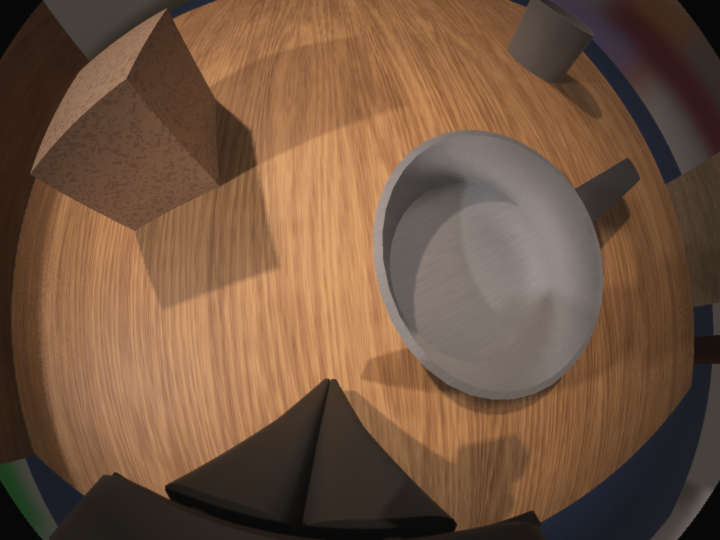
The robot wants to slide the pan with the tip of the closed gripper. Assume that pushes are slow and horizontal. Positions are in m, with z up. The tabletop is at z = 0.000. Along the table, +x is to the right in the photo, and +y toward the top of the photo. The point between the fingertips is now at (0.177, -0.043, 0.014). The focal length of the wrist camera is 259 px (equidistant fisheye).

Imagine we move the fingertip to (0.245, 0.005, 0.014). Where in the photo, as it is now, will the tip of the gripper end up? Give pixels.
(473, 280)

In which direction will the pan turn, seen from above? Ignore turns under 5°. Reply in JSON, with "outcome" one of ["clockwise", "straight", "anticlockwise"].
{"outcome": "straight"}

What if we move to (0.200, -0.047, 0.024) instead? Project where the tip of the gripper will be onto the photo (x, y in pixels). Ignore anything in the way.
(383, 401)
